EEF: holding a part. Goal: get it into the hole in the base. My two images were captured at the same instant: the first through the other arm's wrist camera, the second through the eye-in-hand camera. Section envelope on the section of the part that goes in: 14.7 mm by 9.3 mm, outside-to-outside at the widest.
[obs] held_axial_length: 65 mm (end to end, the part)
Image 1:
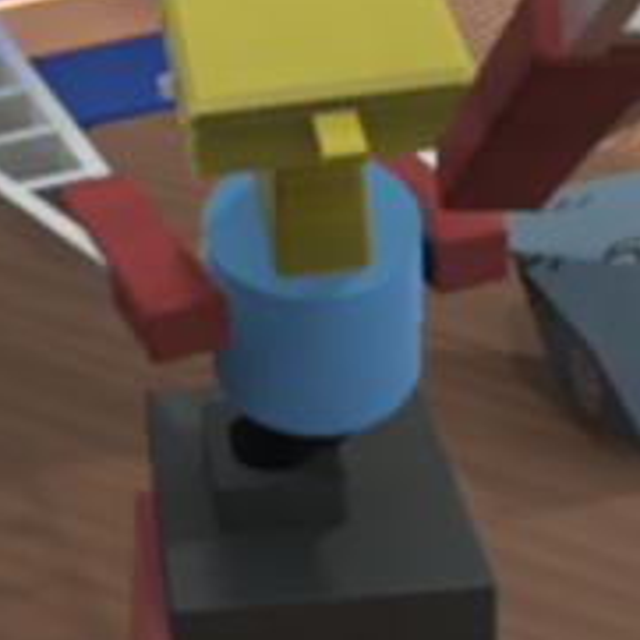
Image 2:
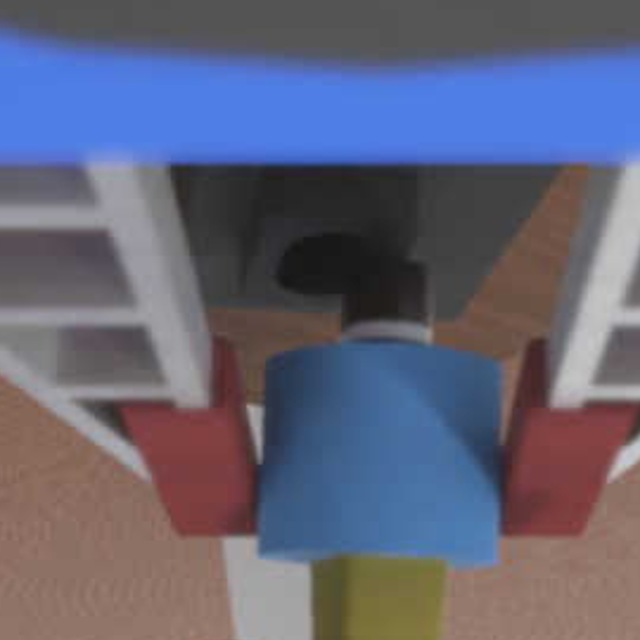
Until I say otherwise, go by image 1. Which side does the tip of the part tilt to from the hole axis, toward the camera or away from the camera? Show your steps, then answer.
If it were straight, the part would be seen about 60° from end-on
It's seen about 47° from end-on
Its tail end leans 60 - 47 = 13° toward the camera, so its tip points away from the camera
Answer: Away

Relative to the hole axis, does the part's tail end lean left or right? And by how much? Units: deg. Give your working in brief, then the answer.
Tip at [316, 416]
50 mm back along its center line: [306, 105]
If it were straight, that would be at [305, 64]
The difference has a component of 1.0 px left
At about 8.34 px/mm, that's 1.0 / 8.34 = 0.1 mm
Its tail end leans asin(0.1 / 50) = 0° that way
Answer: 0°

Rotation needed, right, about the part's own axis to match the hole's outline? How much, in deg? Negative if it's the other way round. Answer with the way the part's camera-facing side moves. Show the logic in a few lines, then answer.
Across its tip, its midline runs from [285, 420] to [346, 412]
Matched to the hole, that would run from [285, 419] to [346, 413]
So it's rolled about 1° right
Answer: -1

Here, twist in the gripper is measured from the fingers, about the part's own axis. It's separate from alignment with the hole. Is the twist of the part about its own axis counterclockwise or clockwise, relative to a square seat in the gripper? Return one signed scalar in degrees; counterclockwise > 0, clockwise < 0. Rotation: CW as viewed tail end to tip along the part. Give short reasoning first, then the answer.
Across its tip, its midline runs from [285, 420] to [346, 412]
Square in the fingers, that would run from [287, 424] to [344, 408]
So it's rolled about 13° clockwise
Answer: -13

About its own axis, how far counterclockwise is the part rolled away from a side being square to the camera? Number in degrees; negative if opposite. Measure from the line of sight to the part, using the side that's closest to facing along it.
8

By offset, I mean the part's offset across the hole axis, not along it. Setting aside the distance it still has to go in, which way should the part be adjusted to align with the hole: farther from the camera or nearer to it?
Nearer
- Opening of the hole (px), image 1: [271, 439]
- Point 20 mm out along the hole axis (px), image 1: [265, 305]
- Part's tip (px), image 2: [387, 272]
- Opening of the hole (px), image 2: [327, 265]
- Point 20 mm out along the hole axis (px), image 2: [333, 430]
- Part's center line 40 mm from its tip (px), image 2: [374, 623]
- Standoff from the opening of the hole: 1.6 mm
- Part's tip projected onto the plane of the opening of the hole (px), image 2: [386, 260]
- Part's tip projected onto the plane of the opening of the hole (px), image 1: [316, 426]
